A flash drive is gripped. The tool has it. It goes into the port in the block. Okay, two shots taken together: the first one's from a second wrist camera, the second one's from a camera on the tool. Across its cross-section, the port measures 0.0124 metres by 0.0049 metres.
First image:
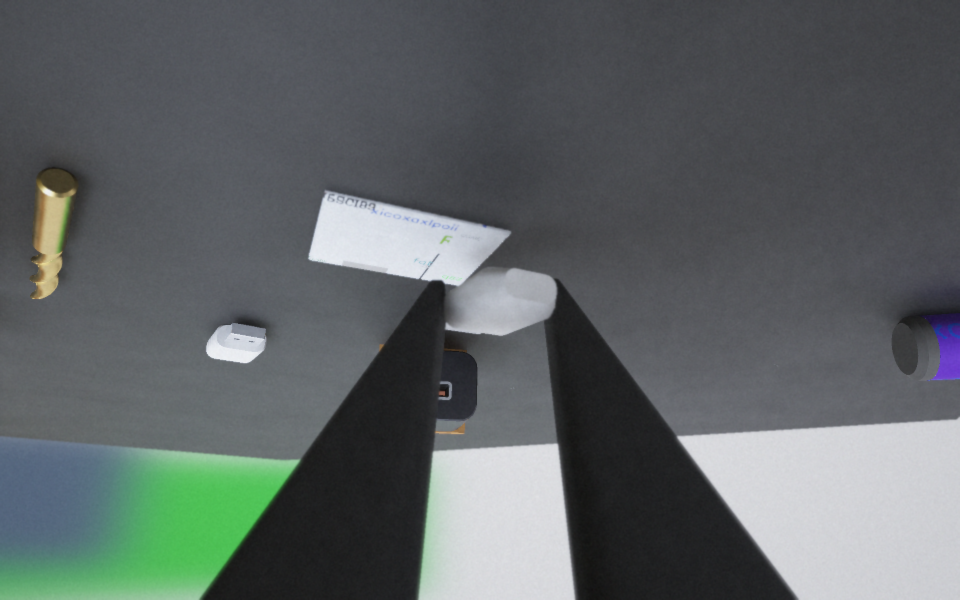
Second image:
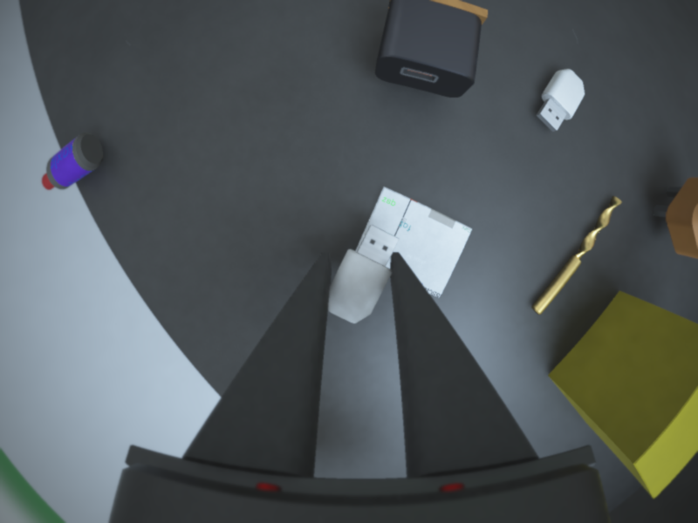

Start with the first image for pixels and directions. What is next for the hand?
Swing the flash drive's tail end 15° left and 6° toward the top of the picture, pivoting on its leading end. Shift the flash drive 4.9 mm toward the bottom of the picture. Then push it straight in.

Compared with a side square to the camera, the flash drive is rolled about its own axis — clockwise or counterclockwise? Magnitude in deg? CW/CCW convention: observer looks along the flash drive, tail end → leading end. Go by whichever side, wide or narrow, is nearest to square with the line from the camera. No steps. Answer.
33° clockwise
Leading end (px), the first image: (458, 323)
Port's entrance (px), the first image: (432, 389)
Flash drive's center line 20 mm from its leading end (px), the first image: (493, 305)
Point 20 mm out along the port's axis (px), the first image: (438, 377)
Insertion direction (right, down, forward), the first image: [-0.18, 0.35, 0.92]
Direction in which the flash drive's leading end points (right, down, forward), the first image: [-0.43, 0.23, 0.88]
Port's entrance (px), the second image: (419, 74)
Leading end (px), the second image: (384, 231)
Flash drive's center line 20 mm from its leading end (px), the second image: (361, 278)
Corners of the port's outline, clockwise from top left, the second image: (404, 68), (436, 76), (433, 81), (402, 73)
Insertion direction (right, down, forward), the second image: [0.20, -0.96, -0.19]
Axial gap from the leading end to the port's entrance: 62.6 mm
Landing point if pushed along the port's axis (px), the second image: (415, 79)
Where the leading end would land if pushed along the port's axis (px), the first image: (433, 376)

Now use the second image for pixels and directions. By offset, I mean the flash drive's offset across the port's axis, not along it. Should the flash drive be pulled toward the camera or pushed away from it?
pulled

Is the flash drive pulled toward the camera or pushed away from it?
pushed
